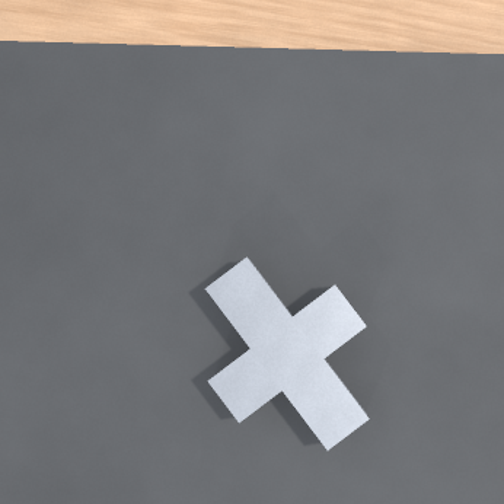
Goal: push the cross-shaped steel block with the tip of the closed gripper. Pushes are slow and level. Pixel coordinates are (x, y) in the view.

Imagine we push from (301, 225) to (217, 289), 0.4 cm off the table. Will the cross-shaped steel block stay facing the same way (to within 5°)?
No
